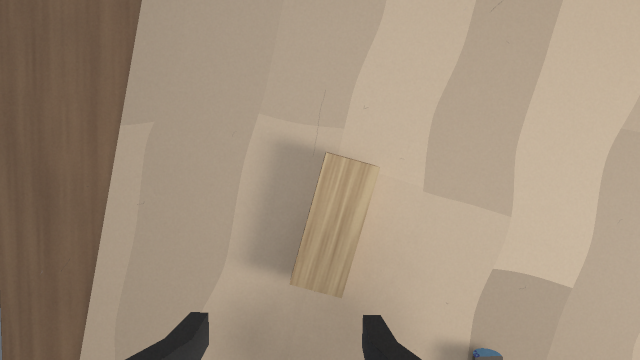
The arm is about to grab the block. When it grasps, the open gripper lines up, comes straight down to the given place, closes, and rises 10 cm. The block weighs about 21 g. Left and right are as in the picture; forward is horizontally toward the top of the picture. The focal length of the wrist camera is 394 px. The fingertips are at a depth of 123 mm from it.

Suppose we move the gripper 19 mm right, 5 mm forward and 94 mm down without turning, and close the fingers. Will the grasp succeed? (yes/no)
yes

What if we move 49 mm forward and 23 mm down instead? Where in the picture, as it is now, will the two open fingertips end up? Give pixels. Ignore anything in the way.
[222, 166] and [356, 168]

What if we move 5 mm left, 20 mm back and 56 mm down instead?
[233, 310] and [338, 312]
